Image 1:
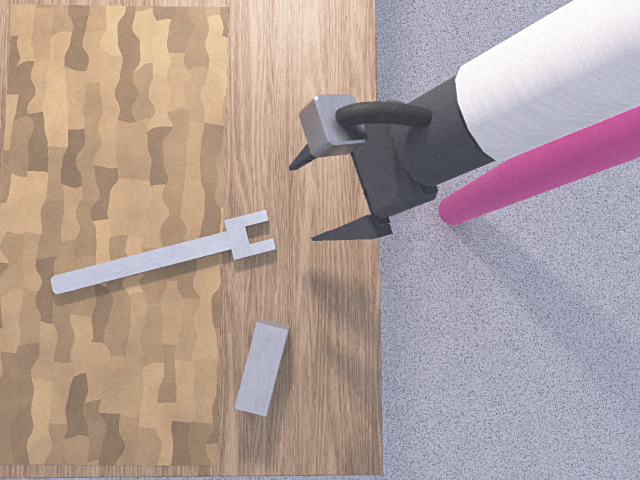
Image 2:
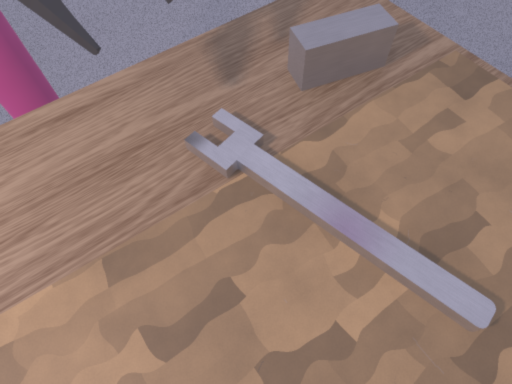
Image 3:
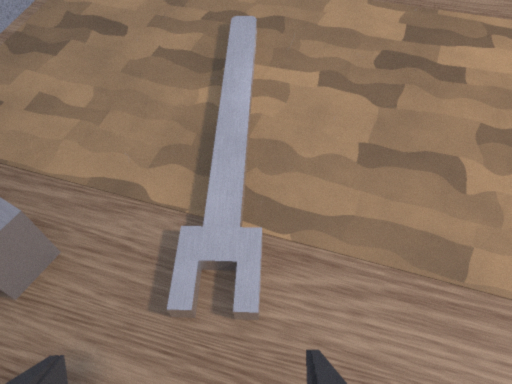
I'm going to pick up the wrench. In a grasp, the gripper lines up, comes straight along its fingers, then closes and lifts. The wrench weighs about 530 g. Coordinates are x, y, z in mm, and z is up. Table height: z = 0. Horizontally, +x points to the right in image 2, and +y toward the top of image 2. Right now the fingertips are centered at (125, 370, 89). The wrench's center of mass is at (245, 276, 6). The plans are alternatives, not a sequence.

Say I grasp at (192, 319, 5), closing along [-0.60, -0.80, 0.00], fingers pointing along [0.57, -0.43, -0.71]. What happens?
It swings in the fingers, since they grip too far from its center of mass.

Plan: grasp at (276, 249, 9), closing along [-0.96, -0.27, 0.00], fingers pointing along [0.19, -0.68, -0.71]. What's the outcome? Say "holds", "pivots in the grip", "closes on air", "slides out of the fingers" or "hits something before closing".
slides out of the fingers

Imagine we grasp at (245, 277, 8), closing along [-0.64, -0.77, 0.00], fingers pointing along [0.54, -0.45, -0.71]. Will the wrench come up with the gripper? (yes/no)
yes

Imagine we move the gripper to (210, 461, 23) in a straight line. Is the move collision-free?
Yes.

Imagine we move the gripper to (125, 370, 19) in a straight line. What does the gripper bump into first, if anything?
Nothing

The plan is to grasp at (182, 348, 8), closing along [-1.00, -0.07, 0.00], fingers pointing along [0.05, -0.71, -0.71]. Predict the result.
It swings in the fingers, since they grip too far from its center of mass.
